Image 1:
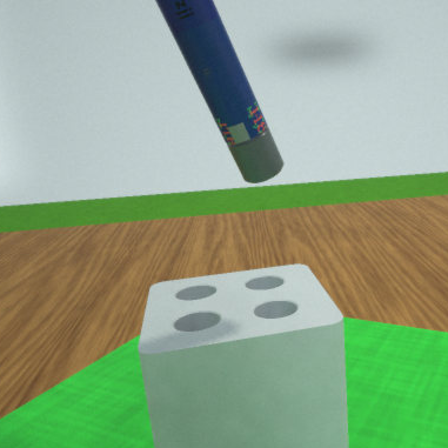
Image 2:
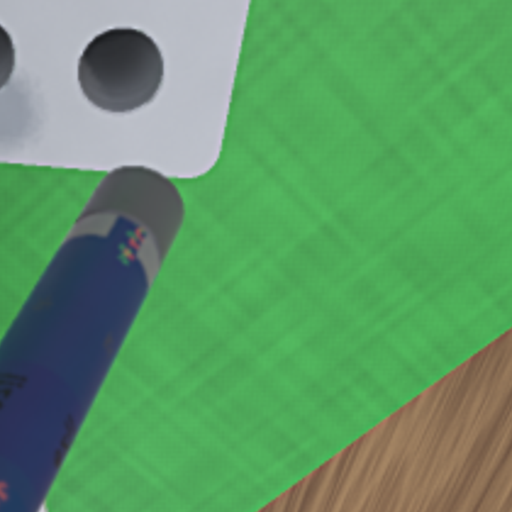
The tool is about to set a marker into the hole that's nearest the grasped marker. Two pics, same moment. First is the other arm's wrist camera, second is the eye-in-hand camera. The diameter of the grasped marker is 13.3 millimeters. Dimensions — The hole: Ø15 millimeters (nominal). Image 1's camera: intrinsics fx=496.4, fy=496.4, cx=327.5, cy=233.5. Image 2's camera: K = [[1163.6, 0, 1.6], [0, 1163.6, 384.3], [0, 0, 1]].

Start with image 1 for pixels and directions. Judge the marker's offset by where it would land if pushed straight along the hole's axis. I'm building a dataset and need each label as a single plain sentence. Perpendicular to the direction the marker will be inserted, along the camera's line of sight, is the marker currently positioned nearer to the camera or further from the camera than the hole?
It is positioned nearer to the camera.
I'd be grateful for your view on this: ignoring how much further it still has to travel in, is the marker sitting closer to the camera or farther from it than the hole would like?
closer
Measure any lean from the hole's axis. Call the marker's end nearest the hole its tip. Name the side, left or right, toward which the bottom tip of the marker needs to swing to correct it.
left
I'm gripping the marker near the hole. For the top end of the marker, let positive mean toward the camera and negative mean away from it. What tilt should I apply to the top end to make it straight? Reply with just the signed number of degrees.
-15
